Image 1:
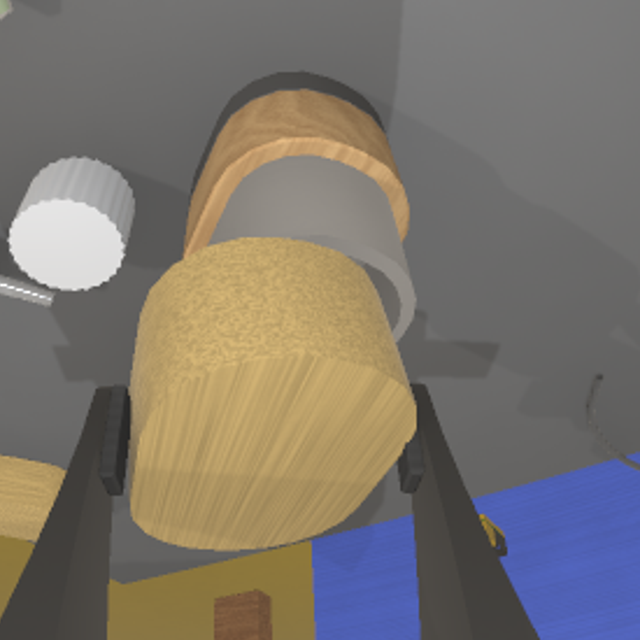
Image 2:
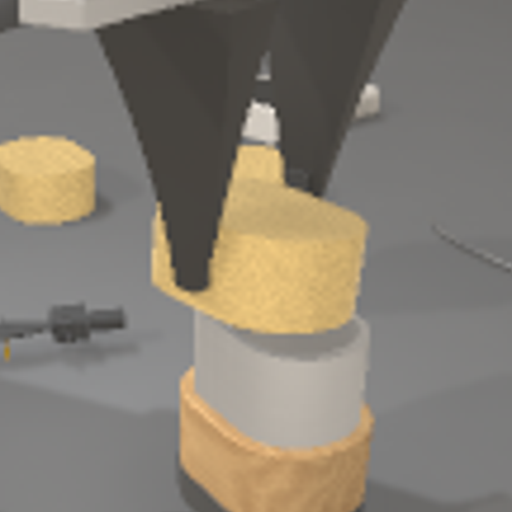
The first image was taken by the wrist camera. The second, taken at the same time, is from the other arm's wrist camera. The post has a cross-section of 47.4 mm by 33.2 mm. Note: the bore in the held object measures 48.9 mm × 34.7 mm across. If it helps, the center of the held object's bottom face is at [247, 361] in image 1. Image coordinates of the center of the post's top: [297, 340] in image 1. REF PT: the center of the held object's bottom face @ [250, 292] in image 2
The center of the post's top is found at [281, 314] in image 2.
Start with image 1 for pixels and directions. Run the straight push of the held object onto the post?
No. Swing the held object's back end 6° left, pivoting on its leading end. Roll it 8° clockwise, as seen from its back end. Move the held object 8.5 mm right and 4.1 mm to the far side. Then guide it straight on.
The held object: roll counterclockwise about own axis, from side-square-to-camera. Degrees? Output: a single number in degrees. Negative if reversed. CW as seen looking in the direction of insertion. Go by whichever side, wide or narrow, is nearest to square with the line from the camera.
-19
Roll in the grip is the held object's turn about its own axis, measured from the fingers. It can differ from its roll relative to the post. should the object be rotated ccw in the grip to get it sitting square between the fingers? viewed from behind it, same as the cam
yes
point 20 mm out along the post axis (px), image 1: [302, 433]
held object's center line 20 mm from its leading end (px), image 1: [262, 465]
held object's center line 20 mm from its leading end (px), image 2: [260, 214]
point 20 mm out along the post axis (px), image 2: [287, 241]
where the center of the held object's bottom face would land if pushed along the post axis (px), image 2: [249, 322]
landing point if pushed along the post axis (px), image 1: [248, 326]
